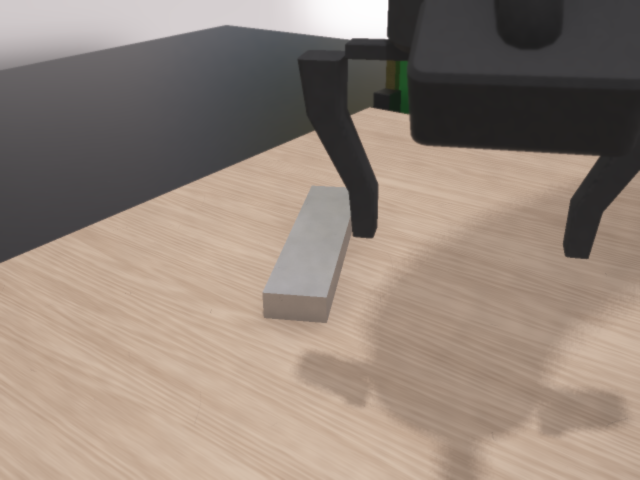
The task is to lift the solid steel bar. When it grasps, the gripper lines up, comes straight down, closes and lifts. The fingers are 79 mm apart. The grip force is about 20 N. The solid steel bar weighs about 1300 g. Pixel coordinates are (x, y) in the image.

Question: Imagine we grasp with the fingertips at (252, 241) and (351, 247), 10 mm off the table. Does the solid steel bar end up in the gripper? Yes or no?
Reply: Yes
